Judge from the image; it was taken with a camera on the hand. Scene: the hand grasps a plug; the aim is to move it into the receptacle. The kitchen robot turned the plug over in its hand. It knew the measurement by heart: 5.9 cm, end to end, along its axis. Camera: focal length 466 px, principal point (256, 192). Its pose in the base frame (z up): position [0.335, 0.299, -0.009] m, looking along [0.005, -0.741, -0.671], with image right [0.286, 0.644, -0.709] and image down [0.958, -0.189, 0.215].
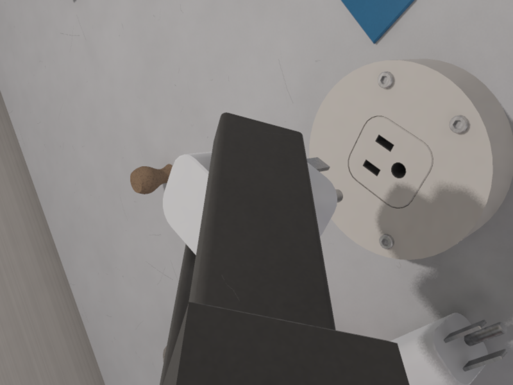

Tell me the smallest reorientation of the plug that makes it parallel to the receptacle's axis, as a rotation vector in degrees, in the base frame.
[4, 4, 0]

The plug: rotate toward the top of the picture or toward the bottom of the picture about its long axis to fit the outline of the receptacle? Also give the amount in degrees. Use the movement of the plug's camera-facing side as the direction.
0°

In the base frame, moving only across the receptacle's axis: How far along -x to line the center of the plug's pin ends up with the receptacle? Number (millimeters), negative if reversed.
1.2

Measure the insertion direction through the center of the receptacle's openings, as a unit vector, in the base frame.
[0.00, 0.00, -1.00]

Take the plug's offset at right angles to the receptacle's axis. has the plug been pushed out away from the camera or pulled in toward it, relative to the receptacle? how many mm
pushed out away from the camera, 1.5 mm

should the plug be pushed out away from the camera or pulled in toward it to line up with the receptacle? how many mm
pulled in toward the camera, 1.5 mm

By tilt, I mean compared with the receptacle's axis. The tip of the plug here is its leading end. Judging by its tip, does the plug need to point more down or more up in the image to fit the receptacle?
up

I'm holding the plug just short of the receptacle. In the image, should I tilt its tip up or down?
Up

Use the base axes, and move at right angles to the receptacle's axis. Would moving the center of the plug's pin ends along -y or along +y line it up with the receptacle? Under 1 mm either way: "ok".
+y

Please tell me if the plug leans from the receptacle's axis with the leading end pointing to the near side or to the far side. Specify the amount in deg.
Far side, 4°

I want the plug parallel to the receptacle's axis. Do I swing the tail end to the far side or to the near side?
Far side

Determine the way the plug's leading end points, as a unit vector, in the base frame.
[0.07, -0.06, -1.00]

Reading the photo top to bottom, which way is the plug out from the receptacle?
Toward the bottom
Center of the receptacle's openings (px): (387, 162)
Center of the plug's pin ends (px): (326, 186)
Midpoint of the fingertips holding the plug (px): (240, 188)
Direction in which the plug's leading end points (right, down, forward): [0.69, -0.14, 0.71]
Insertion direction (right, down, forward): [0.71, -0.22, 0.67]

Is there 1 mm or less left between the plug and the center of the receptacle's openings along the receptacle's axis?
No
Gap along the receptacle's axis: 40.6 mm
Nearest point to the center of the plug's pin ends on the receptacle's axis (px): (328, 181)
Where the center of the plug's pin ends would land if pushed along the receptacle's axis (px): (385, 166)
